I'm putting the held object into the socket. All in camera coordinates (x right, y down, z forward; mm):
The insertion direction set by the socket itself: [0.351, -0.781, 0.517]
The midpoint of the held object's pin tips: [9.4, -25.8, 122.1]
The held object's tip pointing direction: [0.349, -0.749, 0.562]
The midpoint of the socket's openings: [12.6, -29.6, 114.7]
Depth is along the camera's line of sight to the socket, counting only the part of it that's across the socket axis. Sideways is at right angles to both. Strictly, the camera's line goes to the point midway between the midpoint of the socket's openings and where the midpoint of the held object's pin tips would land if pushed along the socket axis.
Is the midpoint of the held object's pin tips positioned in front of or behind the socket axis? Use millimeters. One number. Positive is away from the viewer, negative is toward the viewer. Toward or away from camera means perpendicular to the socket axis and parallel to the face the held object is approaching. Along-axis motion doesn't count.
+9

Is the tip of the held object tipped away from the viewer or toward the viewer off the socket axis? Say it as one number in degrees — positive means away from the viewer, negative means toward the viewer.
+3

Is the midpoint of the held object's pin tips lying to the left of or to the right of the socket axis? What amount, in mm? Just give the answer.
1 mm left
